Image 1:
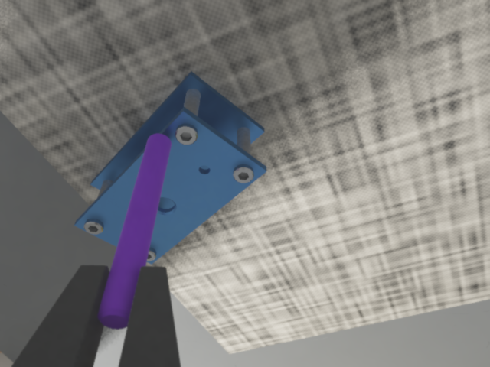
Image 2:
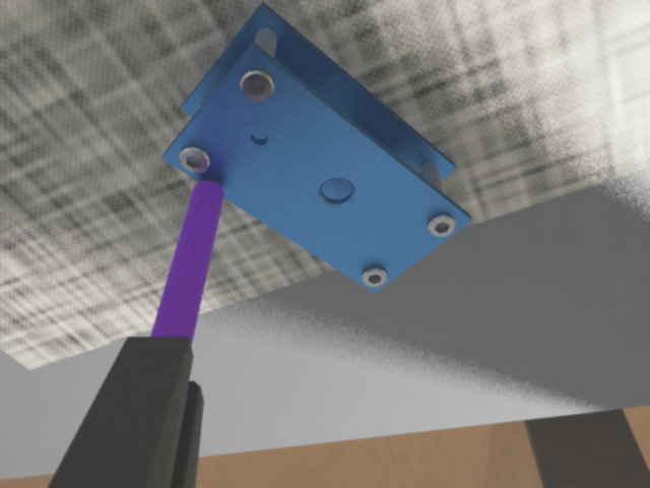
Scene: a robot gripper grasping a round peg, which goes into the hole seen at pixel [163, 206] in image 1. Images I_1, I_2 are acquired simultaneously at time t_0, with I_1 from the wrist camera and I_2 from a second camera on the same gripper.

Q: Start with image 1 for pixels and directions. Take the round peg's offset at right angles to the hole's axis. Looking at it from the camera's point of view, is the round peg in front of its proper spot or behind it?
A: front
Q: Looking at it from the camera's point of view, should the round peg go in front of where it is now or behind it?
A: behind
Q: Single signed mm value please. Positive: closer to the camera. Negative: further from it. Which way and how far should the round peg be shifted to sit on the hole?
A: -29.5
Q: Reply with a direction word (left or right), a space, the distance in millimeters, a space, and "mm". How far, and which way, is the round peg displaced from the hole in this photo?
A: left 5.8 mm
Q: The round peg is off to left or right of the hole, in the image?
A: Left
